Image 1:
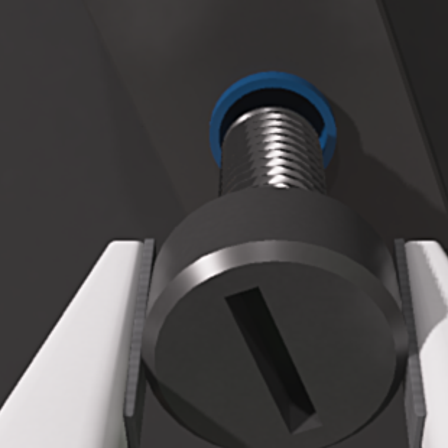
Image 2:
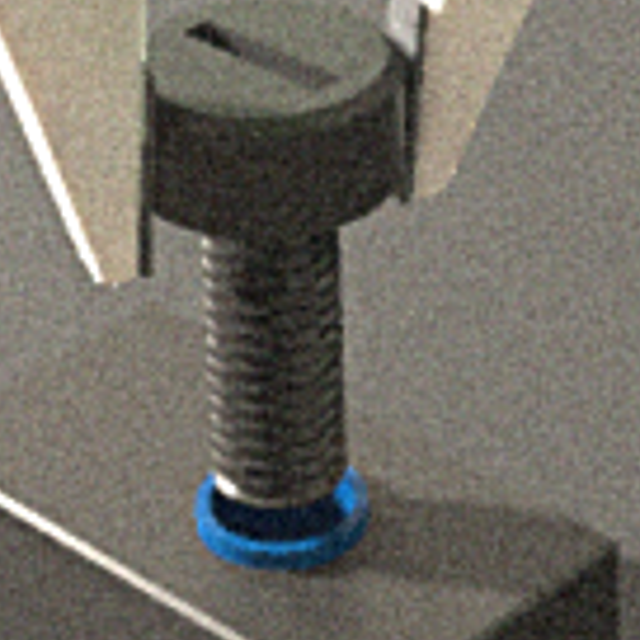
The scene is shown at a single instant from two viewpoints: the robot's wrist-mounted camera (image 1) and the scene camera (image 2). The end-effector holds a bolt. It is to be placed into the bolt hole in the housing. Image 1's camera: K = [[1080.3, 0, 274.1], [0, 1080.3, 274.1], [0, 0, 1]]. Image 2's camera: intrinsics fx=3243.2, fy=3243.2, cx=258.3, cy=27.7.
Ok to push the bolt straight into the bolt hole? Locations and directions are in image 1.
Yes. It's lined up and straight, so guide it straight in.
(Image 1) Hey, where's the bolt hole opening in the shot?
(272, 137)
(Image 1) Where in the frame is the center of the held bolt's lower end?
(271, 151)
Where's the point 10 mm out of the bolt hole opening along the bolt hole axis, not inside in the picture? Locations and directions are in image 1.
(272, 166)
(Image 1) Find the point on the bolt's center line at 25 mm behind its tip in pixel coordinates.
(273, 232)
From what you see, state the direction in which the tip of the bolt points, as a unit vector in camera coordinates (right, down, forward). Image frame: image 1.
[-0.01, -0.53, 0.85]
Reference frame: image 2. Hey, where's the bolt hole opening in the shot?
(281, 499)
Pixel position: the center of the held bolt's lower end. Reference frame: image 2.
(280, 471)
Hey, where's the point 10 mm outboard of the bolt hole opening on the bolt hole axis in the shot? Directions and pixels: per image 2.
(277, 428)
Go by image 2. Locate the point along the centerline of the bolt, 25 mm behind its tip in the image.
(272, 288)
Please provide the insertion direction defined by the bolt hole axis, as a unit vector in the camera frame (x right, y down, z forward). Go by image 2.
[0.05, 0.88, 0.47]
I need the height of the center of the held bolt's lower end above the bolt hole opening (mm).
4.2
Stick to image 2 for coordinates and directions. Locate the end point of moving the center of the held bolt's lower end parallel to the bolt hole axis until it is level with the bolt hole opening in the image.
(281, 501)
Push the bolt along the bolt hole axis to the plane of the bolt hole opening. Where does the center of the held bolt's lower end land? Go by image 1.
(271, 140)
